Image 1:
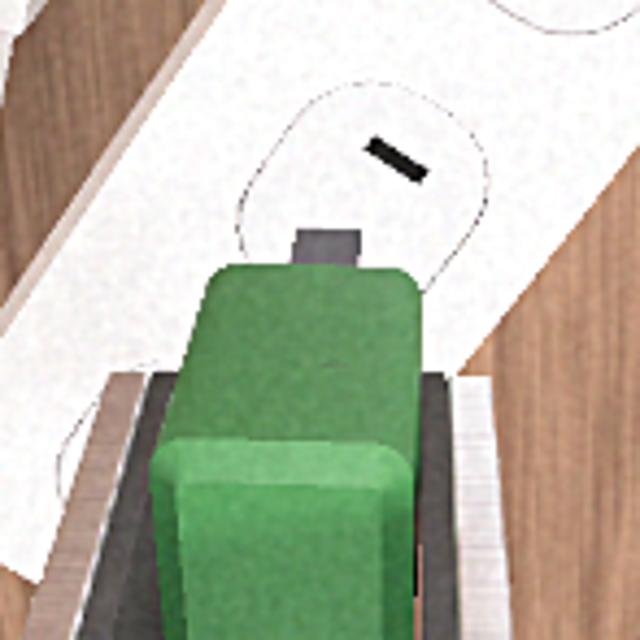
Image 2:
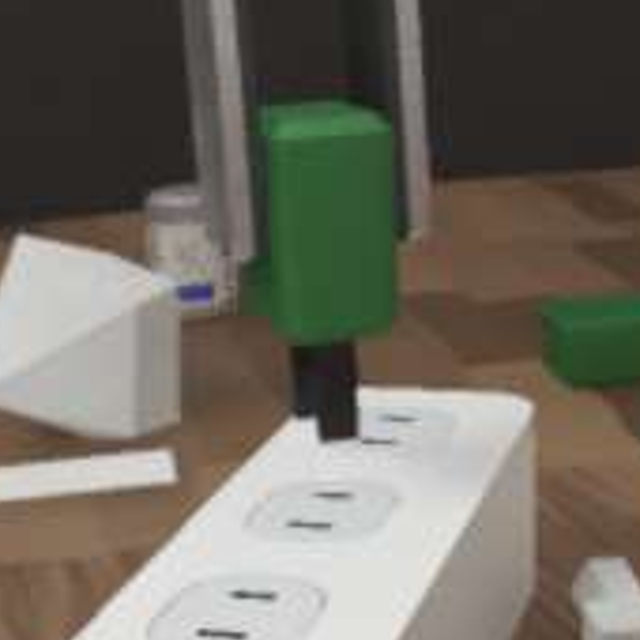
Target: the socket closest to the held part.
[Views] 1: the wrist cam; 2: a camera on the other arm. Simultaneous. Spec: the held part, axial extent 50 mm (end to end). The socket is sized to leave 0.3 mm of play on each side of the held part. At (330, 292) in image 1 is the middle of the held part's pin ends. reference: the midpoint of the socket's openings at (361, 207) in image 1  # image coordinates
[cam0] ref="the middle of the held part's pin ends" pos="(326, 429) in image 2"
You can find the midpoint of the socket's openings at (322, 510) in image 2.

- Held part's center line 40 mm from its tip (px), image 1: (293, 522)
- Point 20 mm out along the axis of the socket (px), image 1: (353, 292)
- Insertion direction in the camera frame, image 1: [0.01, -0.29, 0.96]
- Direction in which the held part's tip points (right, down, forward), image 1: [0.03, -0.30, 0.95]
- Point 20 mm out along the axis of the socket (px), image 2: (314, 387)
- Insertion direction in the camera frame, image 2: [0.07, 0.91, 0.40]
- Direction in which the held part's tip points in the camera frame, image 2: [0.06, 0.92, 0.39]
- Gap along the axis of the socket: 12 mm
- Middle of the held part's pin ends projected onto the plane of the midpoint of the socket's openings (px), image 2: (330, 499)
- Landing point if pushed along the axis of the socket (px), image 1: (336, 243)
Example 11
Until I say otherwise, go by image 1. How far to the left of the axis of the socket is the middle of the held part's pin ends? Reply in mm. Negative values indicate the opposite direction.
2
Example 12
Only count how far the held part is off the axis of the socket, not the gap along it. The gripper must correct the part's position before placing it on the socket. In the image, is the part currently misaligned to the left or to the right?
To the left
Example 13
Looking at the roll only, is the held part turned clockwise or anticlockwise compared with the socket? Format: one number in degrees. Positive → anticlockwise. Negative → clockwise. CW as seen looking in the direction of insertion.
34
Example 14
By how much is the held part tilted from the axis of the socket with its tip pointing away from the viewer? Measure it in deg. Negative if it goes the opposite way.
-1
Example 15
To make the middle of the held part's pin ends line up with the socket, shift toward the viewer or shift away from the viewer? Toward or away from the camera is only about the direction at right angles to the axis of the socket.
Toward
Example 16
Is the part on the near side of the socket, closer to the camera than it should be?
No
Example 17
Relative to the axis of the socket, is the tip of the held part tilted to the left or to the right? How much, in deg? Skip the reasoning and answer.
Right, 1 deg
